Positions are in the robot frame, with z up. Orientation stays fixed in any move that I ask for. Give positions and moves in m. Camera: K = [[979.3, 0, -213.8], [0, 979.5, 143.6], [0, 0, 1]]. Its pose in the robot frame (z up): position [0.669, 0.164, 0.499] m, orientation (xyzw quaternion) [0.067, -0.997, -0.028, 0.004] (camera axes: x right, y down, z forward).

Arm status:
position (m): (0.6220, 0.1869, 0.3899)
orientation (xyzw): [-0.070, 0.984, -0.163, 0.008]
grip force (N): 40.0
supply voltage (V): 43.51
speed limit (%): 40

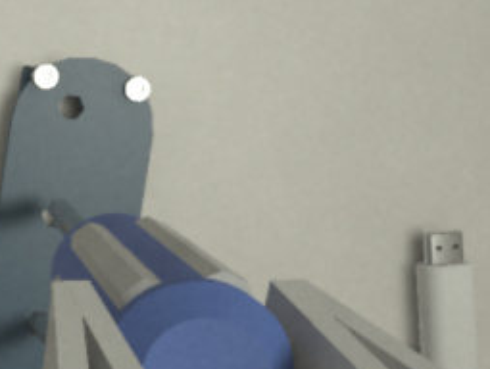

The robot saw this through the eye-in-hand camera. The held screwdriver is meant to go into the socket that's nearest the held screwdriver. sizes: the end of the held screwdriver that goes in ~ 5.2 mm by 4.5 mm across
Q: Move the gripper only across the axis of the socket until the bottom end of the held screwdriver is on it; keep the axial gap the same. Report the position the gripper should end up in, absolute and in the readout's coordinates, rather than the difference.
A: (0.6200, 0.1891, 0.3899)
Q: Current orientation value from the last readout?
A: [-0.070, 0.984, -0.163, 0.008]
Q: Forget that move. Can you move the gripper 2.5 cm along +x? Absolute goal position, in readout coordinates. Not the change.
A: (0.6470, 0.1869, 0.3899)
